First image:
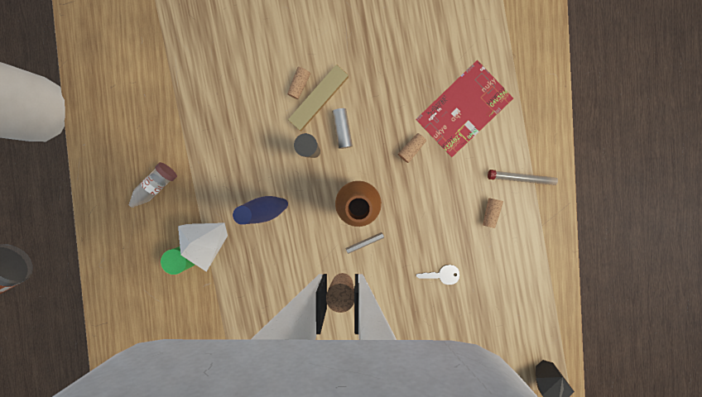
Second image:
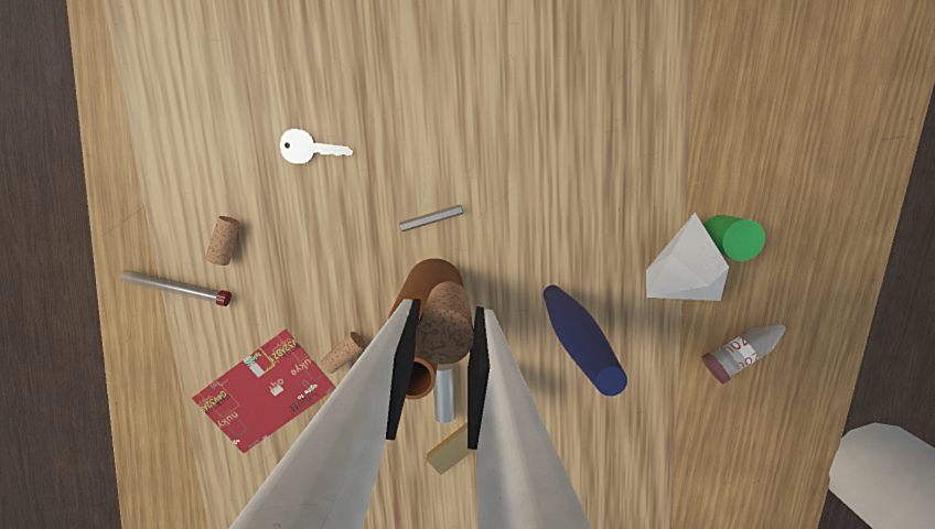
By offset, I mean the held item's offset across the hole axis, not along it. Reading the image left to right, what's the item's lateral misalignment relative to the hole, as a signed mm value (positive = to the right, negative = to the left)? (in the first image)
-9.5 mm
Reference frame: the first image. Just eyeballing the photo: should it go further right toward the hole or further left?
It should go further right.
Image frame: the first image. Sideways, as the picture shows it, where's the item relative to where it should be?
Too far left
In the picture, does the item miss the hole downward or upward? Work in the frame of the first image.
It misses downward in the picture.
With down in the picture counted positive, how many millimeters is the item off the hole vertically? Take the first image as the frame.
40.8 mm
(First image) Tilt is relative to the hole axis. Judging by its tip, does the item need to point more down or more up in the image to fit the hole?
up
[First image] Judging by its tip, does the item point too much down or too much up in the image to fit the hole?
down
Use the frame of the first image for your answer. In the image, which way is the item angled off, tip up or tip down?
Tip down
